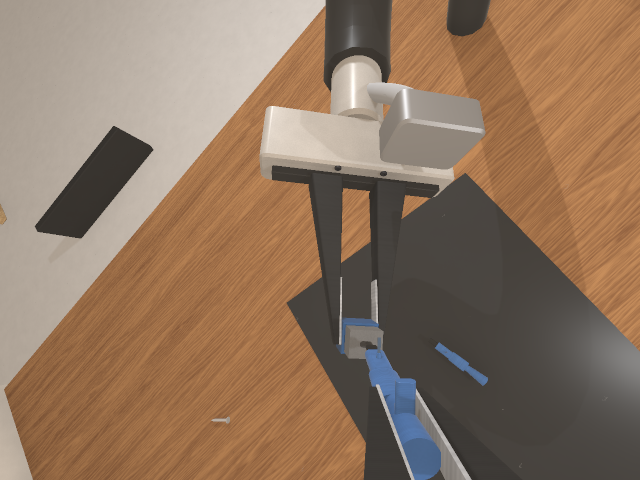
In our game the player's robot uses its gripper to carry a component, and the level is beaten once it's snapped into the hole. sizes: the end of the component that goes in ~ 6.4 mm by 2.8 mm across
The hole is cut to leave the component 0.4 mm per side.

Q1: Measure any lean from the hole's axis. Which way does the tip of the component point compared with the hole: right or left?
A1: Right
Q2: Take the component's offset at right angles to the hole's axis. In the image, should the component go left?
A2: Yes
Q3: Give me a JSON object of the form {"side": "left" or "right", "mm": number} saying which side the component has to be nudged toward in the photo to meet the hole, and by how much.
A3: {"side": "left", "mm": 2}
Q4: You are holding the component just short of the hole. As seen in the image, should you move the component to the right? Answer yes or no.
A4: No
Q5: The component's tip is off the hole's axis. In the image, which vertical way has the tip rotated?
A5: Up
